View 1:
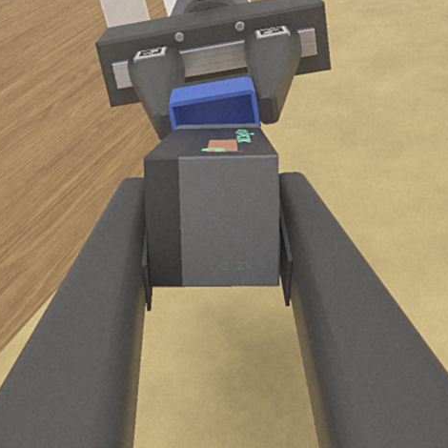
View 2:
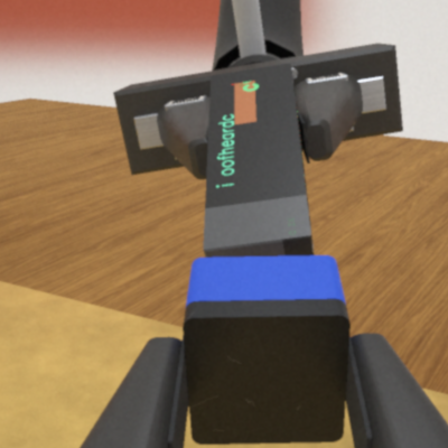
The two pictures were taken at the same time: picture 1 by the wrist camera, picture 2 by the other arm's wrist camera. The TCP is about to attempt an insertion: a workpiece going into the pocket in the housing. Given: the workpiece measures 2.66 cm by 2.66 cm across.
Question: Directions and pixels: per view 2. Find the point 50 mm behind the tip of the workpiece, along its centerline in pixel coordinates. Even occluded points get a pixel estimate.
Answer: (259, 166)
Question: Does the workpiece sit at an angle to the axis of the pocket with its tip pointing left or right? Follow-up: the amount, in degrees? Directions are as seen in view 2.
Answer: 0°
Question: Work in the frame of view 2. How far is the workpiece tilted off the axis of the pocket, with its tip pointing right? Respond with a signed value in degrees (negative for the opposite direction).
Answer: 0
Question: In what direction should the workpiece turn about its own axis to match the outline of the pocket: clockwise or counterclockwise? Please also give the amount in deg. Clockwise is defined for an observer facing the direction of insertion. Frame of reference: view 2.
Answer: counterclockwise, 8°
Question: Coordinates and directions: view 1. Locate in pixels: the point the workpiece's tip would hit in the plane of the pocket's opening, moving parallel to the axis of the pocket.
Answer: (218, 142)
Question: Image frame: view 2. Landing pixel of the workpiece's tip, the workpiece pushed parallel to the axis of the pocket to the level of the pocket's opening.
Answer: (266, 324)
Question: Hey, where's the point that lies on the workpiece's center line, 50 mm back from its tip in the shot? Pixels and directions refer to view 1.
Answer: (215, 189)
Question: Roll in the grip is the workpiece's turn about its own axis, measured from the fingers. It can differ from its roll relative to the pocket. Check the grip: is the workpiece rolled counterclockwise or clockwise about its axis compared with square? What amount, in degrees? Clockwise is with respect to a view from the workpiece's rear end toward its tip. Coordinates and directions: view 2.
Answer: clockwise, 1°
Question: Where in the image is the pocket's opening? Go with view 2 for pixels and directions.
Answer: (264, 318)
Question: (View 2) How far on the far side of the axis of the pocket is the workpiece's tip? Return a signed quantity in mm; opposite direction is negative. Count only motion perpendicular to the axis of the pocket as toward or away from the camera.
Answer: 2
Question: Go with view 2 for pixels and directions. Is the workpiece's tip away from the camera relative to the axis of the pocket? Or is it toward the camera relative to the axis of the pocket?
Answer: away
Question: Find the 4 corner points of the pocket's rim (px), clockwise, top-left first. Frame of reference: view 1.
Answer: (172, 107), (250, 93), (262, 166), (187, 178)
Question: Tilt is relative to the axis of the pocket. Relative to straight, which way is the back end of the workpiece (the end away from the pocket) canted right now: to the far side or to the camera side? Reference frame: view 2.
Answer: Camera side
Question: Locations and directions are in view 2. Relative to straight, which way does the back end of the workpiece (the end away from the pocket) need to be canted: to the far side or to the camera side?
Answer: Far side
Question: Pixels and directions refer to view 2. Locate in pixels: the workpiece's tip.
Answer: (264, 281)
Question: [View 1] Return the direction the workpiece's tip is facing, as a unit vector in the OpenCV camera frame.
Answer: [0.04, -0.13, 0.99]
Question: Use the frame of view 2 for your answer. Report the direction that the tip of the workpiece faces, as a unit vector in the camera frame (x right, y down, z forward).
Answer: [0.03, 0.71, -0.70]
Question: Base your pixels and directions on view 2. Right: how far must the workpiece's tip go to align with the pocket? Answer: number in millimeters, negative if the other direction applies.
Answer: 0
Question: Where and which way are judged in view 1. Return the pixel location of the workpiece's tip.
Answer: (218, 163)
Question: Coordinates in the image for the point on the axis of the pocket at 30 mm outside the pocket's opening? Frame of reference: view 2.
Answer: (262, 257)
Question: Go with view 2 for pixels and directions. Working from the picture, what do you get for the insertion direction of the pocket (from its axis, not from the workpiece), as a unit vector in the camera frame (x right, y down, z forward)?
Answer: [0.01, 0.50, -0.86]
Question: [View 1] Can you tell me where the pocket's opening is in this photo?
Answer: (218, 137)
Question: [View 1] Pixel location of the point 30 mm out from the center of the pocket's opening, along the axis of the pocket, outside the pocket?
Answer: (219, 169)
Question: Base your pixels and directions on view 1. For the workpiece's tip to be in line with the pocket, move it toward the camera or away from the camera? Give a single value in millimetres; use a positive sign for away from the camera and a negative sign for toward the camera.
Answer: -2
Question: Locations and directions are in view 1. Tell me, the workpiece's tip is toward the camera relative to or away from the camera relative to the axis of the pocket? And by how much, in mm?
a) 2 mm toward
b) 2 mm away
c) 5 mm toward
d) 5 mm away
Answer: b
